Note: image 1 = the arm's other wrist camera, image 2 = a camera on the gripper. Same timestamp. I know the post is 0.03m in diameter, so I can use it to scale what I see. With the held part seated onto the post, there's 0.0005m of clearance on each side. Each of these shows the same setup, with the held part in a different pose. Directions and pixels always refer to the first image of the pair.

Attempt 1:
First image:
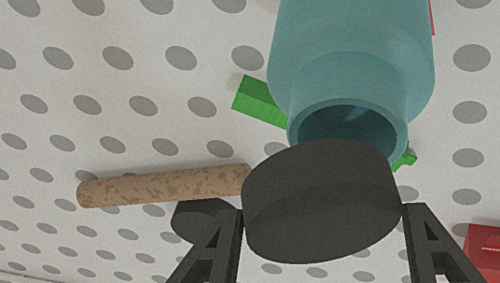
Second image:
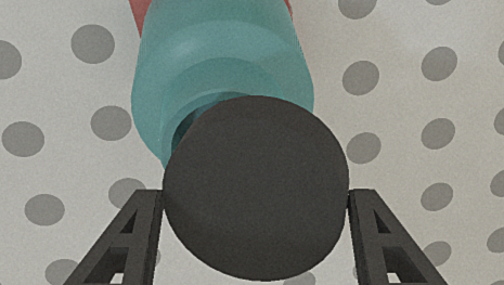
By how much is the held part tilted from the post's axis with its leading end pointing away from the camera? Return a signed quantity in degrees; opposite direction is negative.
-4.2
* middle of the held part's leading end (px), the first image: (316, 184)
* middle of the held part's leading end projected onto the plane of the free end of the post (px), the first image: (320, 143)

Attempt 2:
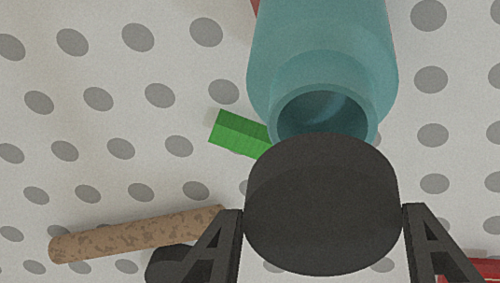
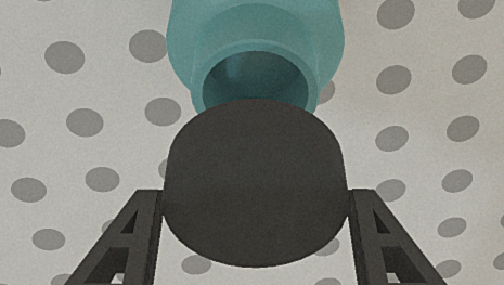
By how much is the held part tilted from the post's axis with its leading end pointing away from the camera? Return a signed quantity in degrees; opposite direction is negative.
0.0
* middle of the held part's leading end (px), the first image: (322, 190)
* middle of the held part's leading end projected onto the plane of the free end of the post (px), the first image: (322, 128)

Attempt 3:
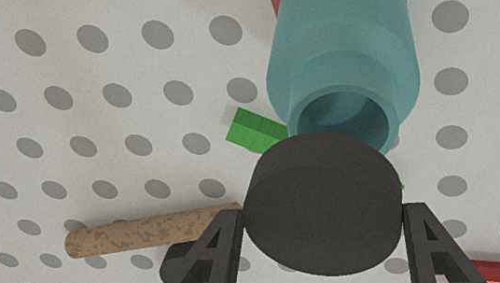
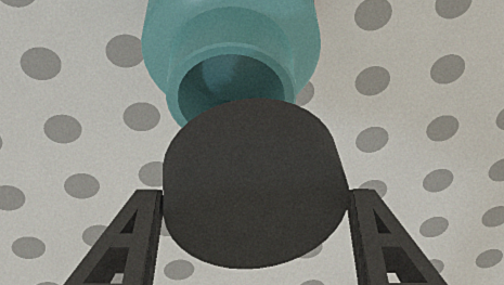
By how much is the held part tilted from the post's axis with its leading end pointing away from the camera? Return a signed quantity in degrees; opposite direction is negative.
-0.9
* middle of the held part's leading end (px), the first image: (326, 189)
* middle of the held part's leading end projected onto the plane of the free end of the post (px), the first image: (328, 129)

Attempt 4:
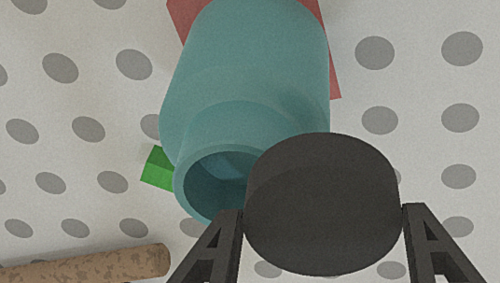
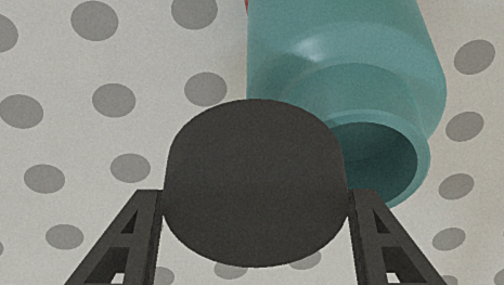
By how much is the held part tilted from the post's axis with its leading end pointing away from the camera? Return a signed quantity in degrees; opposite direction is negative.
0.0
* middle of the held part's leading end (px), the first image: (322, 190)
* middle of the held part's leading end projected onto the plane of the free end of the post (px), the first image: (322, 189)
